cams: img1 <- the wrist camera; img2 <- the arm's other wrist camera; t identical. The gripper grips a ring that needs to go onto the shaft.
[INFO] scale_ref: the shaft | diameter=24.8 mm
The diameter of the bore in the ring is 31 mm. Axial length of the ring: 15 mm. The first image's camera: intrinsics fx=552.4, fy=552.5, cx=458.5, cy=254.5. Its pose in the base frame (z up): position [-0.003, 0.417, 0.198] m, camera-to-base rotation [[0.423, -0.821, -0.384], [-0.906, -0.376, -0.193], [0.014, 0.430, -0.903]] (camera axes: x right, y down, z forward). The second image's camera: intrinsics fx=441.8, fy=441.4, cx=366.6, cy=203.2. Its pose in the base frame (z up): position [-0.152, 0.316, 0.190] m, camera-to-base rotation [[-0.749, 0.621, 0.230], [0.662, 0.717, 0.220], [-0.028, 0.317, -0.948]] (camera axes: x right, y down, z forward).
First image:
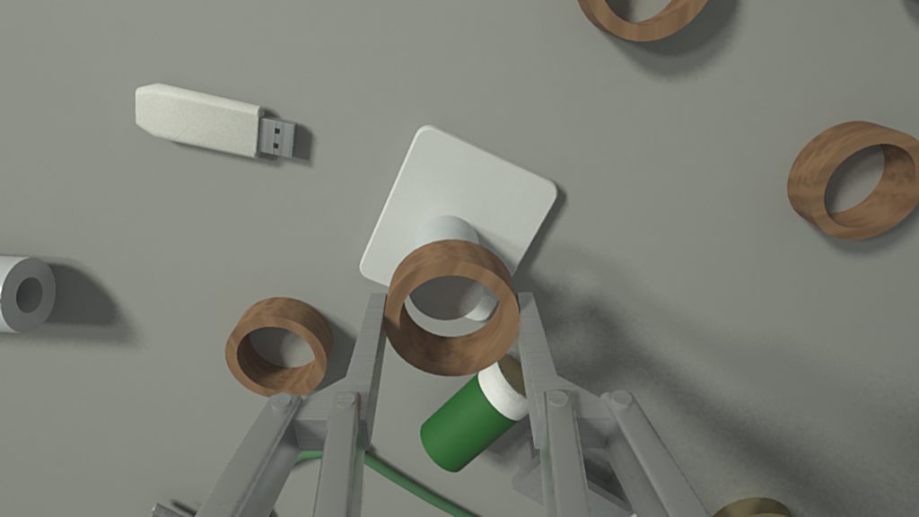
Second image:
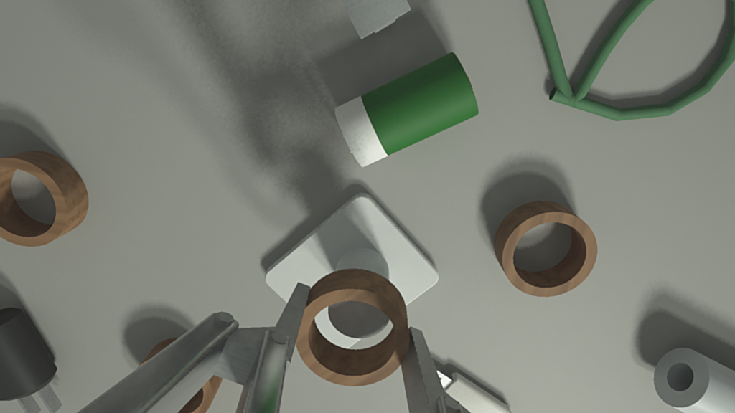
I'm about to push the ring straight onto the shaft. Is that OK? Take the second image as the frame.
Yes. It's lined up and straight, so slide it straight on.
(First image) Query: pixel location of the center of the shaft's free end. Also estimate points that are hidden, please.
(445, 288)
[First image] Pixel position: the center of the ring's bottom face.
(451, 296)
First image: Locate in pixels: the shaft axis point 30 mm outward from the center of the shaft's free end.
(444, 340)
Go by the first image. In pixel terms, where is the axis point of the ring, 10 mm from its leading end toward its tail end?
(451, 312)
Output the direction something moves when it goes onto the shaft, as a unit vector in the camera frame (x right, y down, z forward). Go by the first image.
[-0.01, -0.43, 0.90]
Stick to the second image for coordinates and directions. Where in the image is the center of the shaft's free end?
(359, 311)
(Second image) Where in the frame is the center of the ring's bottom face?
(354, 315)
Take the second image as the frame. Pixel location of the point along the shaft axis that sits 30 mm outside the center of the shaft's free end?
(355, 362)
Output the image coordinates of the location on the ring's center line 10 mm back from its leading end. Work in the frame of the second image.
(353, 330)
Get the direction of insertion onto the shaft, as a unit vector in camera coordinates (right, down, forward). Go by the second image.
[0.03, -0.32, 0.95]
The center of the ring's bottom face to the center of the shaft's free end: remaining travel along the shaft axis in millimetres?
4.3 mm
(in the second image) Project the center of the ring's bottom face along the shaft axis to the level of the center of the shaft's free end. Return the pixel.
(355, 309)
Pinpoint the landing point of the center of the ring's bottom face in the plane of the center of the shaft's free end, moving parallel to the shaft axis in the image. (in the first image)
(451, 289)
